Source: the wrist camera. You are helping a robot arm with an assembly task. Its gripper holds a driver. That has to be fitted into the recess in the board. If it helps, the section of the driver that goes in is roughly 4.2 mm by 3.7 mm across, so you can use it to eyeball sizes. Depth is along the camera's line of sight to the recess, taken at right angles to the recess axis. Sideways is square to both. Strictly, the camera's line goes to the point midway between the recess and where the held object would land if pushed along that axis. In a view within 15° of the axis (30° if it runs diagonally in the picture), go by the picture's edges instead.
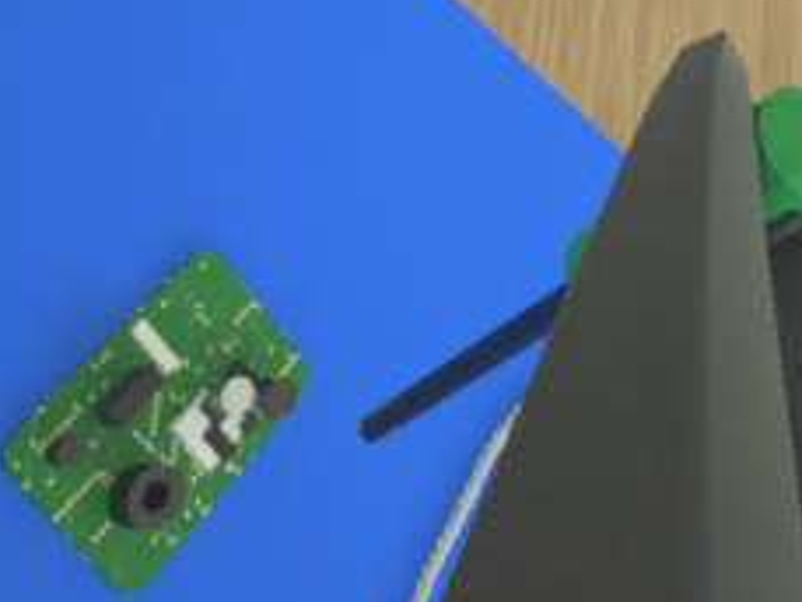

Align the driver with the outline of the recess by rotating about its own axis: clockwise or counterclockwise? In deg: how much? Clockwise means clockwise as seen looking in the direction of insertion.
Can't tell exactly from this view: somewhere between 12° clockwise and 19° counterclockwise. A closer look or another angle would help.
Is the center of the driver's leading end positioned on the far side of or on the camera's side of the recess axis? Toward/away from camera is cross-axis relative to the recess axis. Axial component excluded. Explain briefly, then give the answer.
Tip at (371, 429), recess at (157, 496)
Gap along the axis ≈ 33.0 mm
Pushed straight in, it lands at (246, 430)
Its miss has a component of 74.3 px away from the camera
Scale that way ≈ 5.77 px/mm
Offset = 74.3 / 5.77 = 12.9 mm
Final answer: far side
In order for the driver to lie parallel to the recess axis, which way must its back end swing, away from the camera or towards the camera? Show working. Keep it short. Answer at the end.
Tip at (371, 429)
50 mm back along its center line: (529, 326)
If it were straight, that would be at (616, 428)
The difference has a component of 77.0 px towards the camera
At about 5.53 px/mm, that's 77.0 / 5.53 = 13.9 mm
Its back end leans asin(13.9 / 50) = 16° that way, so its tip points away from the camera
Final answer: away
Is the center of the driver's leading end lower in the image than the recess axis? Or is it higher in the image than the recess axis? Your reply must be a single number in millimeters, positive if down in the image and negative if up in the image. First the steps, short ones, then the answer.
Tip at (371, 429), recess at (157, 496)
Gap along the axis ≈ 33.0 mm
Pushed straight in, it lands at (246, 430)
Its miss has a component of 69.1 px up in the image
Scale that way ≈ 7.18 px/mm
Offset = 69.1 / 7.18 = 9.6 mm
Final answer: -9.6
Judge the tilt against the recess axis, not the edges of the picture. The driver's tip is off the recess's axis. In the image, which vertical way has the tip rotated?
Down
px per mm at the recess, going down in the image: 7.6
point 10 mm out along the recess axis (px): (192, 498)
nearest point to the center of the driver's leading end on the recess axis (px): (283, 502)
